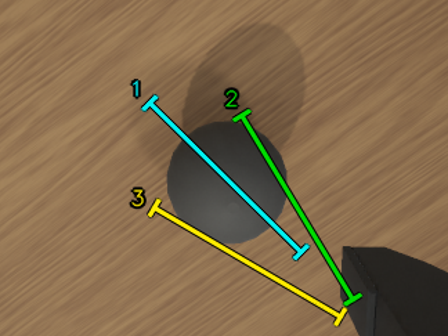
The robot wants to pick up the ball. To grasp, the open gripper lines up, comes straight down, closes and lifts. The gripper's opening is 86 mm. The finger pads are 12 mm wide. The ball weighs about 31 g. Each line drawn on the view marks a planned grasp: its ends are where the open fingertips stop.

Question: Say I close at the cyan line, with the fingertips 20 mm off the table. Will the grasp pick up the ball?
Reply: Yes.
